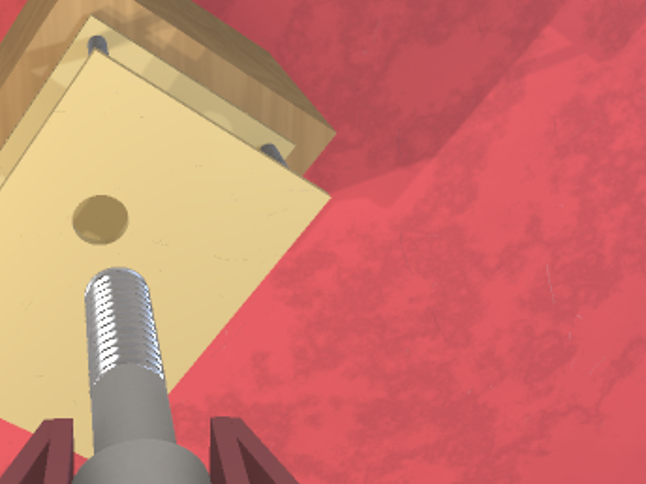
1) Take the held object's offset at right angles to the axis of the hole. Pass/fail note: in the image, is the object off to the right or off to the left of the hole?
Off to the right
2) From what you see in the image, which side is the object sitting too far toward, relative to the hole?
The right
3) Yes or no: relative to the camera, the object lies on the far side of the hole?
No
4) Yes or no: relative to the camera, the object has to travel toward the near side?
No
